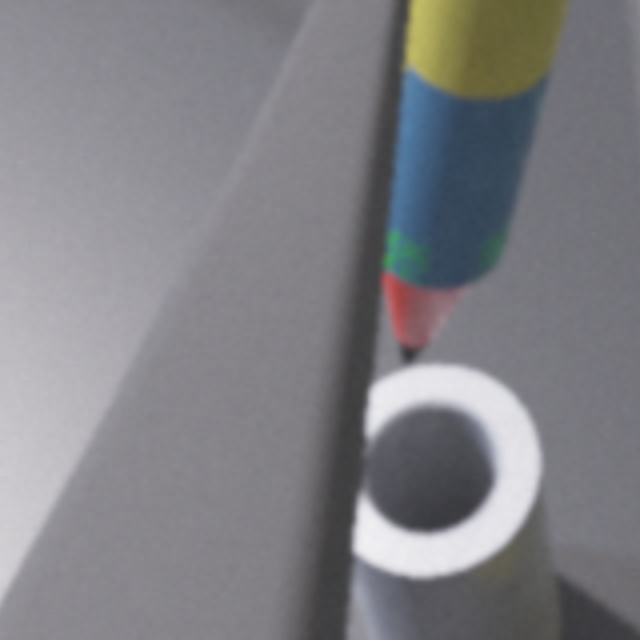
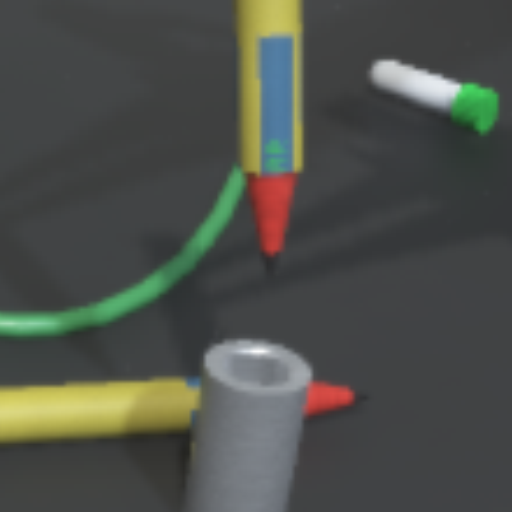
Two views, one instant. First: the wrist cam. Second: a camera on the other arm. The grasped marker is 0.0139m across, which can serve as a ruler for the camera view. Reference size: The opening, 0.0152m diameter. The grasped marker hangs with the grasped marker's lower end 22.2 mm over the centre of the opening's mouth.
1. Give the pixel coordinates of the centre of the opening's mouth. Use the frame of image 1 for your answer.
[431, 465]
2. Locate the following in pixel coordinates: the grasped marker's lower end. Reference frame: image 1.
[408, 359]
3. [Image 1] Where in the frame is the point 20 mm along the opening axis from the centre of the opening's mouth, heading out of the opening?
[410, 374]
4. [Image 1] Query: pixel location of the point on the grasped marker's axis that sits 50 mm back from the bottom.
[472, 55]
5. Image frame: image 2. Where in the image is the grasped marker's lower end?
[271, 277]
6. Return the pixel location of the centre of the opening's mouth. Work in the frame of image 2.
[257, 366]
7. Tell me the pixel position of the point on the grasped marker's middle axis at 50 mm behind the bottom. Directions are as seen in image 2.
[268, 46]
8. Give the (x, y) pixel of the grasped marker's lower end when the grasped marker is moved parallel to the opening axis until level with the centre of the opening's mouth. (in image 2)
[256, 367]
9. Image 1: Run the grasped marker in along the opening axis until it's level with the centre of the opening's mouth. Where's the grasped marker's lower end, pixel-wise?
[431, 462]
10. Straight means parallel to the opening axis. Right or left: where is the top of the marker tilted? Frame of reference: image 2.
left
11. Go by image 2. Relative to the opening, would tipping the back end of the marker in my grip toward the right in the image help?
Yes
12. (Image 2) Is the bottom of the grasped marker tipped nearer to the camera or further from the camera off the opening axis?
Nearer
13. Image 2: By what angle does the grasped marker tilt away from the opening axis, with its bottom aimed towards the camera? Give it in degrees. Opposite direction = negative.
9.2
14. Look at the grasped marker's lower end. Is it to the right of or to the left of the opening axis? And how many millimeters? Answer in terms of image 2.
Left, 0.3 mm
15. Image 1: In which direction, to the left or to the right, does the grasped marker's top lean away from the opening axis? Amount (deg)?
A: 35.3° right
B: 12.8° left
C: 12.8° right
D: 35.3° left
C
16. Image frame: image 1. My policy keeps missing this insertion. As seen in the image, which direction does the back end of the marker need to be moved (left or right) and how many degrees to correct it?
Left, 12.8 degrees
